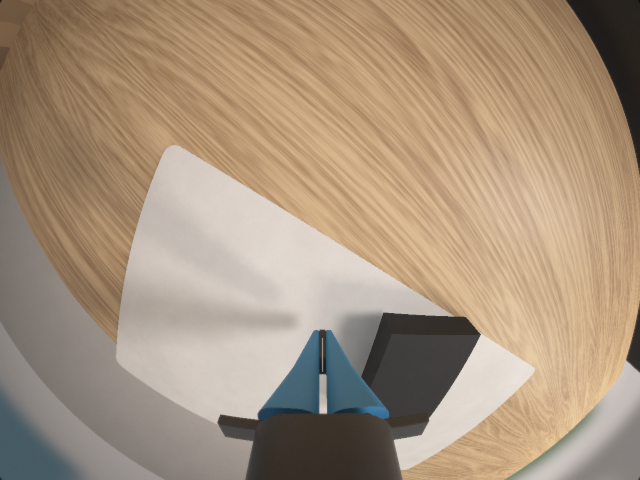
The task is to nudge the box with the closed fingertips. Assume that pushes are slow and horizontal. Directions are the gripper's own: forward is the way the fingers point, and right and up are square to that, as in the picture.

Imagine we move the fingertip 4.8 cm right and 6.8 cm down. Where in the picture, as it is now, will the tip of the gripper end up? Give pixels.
(379, 394)

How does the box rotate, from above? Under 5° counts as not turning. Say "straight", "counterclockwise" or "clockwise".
counterclockwise
